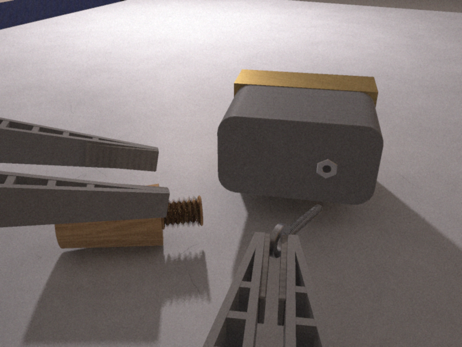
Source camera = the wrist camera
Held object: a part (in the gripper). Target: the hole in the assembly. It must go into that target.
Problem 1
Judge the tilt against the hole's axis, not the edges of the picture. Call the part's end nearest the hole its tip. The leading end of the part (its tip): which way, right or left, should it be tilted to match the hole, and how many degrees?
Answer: Left, 22°
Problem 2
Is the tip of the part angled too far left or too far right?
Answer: Too far right
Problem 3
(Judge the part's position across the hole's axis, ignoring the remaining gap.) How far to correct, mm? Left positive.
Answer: -3.2 mm
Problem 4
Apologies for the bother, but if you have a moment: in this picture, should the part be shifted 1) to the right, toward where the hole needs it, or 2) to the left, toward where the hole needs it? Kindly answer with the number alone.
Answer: 1
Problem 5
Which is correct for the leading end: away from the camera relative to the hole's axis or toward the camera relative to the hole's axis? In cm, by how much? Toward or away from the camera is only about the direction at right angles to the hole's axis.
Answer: toward, 0.18 cm
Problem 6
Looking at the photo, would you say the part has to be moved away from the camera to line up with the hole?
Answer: Yes
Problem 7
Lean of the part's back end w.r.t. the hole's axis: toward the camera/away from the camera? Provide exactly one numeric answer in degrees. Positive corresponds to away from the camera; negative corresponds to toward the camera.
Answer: -12
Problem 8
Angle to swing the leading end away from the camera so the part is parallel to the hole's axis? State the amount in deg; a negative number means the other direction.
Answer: -12
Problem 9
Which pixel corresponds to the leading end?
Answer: [318, 208]
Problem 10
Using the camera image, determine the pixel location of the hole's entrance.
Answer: [326, 169]
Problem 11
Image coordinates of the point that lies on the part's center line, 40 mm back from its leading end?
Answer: [271, 246]
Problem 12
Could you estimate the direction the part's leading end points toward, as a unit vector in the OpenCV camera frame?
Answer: [0.56, -0.26, 0.79]
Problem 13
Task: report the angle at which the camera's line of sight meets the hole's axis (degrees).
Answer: 29 deg
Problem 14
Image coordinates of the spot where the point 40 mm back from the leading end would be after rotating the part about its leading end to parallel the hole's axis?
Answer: [316, 274]
